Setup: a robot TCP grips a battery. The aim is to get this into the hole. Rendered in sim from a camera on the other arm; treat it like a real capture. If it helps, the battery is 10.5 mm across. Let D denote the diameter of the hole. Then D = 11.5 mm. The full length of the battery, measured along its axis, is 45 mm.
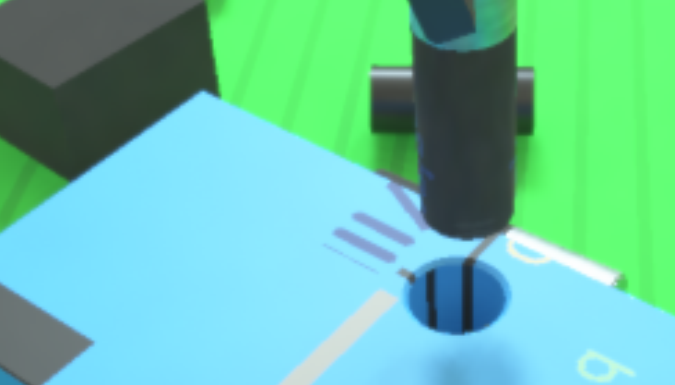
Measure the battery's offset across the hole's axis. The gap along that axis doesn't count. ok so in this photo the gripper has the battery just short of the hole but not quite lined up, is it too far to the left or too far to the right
too far to the right
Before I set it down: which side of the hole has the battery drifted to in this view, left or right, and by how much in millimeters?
Right, 1 millimeter
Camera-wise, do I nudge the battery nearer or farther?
nearer
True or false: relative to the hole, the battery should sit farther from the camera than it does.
False
